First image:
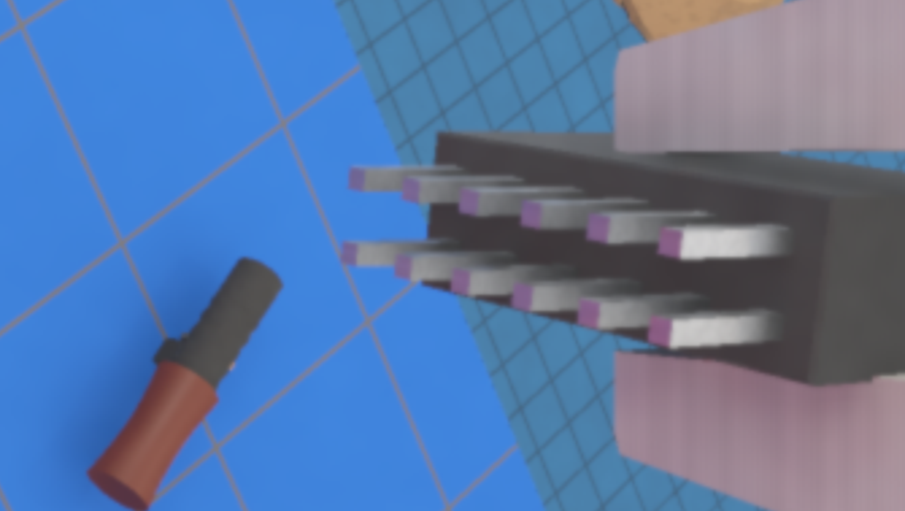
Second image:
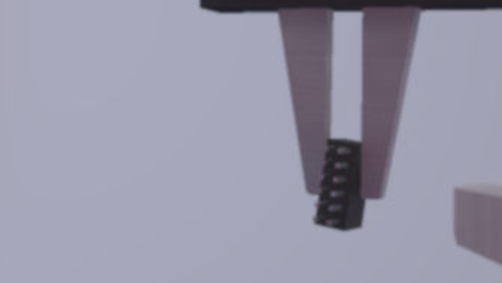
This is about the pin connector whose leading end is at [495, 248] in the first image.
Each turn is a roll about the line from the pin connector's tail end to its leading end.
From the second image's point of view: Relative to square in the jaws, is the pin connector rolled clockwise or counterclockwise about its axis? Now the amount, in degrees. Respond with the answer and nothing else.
clockwise, 7.9 degrees

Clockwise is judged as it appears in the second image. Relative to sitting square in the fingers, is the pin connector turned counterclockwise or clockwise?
clockwise
